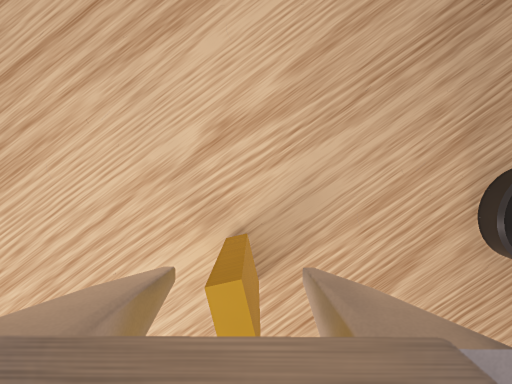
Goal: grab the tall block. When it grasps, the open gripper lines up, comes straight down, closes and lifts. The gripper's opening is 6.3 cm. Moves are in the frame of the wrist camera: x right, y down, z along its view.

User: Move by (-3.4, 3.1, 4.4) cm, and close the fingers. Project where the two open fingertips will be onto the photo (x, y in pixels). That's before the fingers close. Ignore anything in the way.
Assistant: (148, 295) and (240, 296)

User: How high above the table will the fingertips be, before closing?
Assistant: 5.9 cm

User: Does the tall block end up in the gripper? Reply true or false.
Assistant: false
